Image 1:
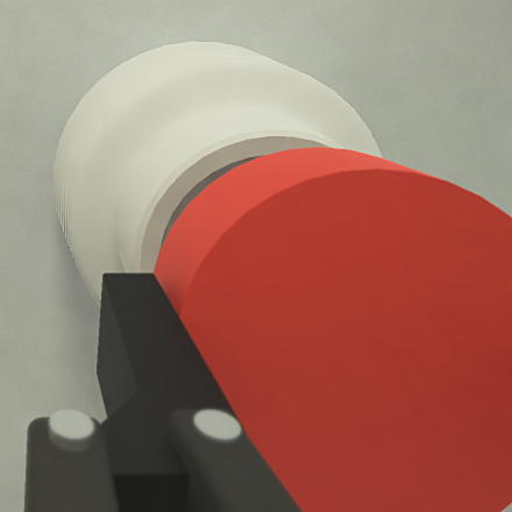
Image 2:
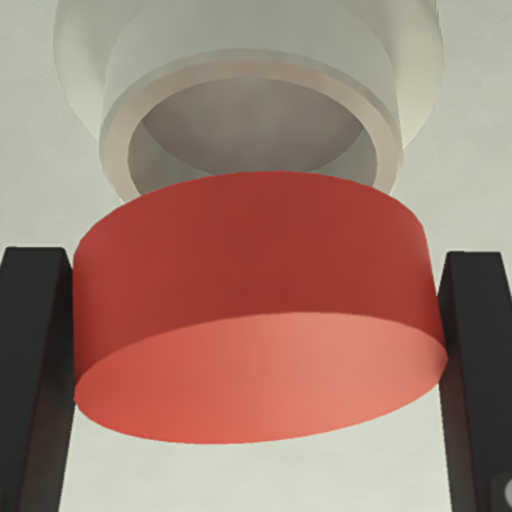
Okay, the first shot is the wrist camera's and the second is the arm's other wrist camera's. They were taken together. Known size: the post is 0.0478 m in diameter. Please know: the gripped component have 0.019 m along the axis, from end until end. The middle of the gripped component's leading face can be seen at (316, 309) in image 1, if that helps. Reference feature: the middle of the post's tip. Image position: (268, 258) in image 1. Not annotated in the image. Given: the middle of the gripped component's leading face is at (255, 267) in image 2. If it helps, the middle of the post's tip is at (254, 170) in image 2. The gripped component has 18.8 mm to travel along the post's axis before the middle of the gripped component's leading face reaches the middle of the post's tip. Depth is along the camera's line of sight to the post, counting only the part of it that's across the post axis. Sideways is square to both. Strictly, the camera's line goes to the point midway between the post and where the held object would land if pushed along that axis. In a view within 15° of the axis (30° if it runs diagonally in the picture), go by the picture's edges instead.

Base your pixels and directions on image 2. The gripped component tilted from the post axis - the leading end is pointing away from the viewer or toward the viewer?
Toward
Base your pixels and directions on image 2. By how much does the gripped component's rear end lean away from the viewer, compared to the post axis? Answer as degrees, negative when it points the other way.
8
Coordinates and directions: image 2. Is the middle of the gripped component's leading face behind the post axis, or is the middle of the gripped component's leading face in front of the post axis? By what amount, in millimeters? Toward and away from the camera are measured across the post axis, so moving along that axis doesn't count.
0.0 mm
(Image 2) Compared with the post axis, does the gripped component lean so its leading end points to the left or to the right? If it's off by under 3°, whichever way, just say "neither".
Left
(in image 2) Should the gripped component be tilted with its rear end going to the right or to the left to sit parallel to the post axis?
Left
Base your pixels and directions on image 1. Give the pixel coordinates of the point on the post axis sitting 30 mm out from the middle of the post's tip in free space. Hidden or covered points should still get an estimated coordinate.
(352, 347)
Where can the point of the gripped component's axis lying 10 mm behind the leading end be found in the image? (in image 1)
(343, 333)
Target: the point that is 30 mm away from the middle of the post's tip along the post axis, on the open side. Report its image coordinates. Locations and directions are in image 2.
(255, 331)
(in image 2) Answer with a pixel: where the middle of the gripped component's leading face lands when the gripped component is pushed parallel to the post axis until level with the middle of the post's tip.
(254, 170)
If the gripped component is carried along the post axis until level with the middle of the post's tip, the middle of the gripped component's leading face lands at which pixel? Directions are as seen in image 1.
(268, 258)
